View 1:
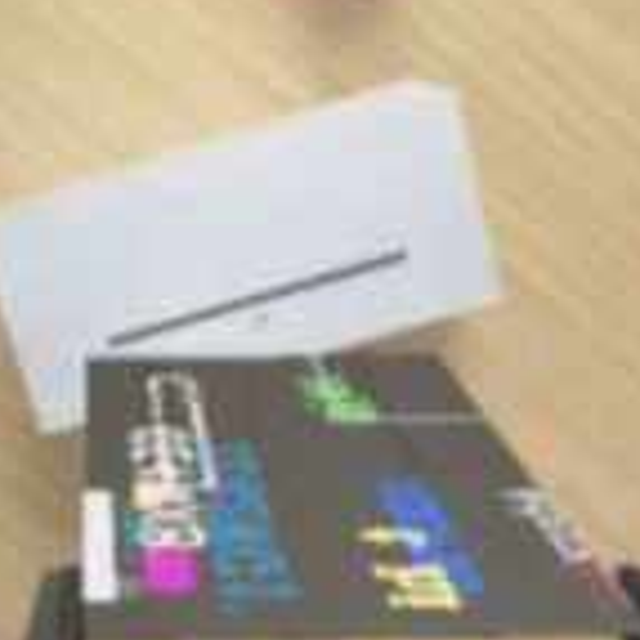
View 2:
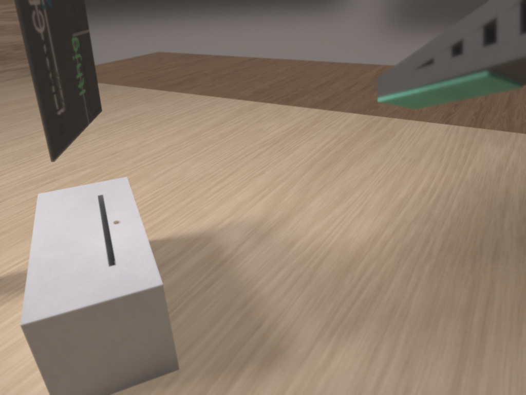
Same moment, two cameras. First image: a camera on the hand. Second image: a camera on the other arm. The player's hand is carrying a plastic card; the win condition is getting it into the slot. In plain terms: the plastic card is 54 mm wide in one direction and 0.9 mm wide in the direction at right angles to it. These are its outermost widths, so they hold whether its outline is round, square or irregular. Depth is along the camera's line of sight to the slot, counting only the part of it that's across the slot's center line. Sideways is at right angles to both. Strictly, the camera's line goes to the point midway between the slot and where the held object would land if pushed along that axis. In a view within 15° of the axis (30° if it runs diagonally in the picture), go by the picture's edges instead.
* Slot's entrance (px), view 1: (255, 299)
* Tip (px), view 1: (261, 357)
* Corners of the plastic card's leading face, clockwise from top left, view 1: (94, 355), (428, 353), (427, 358), (94, 361)
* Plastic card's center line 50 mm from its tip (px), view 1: (311, 486)
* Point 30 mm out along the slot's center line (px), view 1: (274, 340)
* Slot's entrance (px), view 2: (105, 225)
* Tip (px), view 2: (81, 132)
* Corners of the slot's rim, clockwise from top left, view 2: (97, 195), (103, 194), (116, 264), (108, 266)
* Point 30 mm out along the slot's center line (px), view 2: (86, 149)
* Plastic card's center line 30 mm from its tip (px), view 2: (62, 33)
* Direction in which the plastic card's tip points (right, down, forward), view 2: [-0.01, 0.90, 0.44]
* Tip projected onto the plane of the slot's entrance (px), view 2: (105, 228)
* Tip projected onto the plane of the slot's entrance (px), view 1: (240, 304)

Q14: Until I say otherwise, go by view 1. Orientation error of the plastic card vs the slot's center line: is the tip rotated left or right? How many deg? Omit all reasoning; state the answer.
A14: Left, 1.1°

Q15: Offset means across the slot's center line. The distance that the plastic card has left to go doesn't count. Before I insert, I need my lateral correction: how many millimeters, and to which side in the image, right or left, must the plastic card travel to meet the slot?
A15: 2.7 mm, right

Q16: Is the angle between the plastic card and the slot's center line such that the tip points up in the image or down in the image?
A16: Up

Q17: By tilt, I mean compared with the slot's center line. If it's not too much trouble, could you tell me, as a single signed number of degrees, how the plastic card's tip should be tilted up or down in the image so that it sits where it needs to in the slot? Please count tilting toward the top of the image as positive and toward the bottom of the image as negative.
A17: -3.2°

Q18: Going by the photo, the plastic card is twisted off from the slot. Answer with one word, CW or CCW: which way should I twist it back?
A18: CCW

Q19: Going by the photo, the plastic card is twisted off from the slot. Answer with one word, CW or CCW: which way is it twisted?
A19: CW

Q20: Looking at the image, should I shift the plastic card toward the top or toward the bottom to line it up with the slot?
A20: Shift it toward the top of the image.

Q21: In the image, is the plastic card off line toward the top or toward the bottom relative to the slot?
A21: Toward the bottom
